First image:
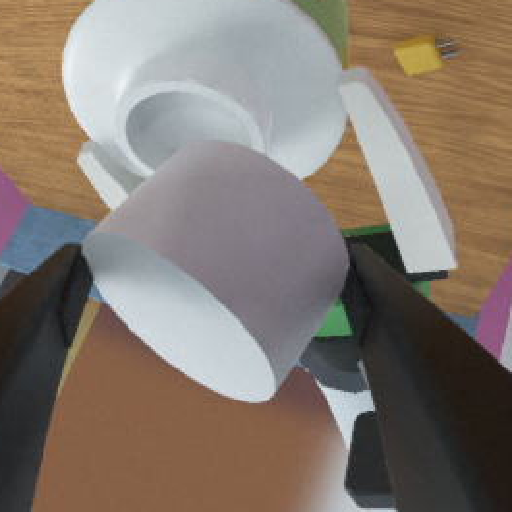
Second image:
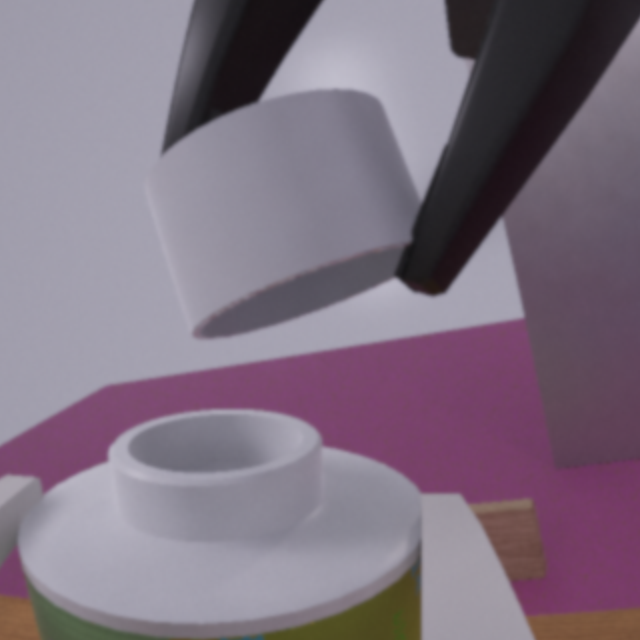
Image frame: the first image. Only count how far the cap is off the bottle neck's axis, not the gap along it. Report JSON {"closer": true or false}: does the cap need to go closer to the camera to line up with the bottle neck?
{"closer": false}
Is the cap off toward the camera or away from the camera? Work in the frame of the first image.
toward the camera
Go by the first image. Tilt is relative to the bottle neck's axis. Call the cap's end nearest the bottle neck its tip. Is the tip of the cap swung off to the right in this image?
Yes.
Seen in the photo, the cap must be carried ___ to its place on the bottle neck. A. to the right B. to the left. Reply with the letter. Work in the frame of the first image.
B
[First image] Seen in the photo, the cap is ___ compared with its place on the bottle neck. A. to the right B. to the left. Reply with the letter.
A
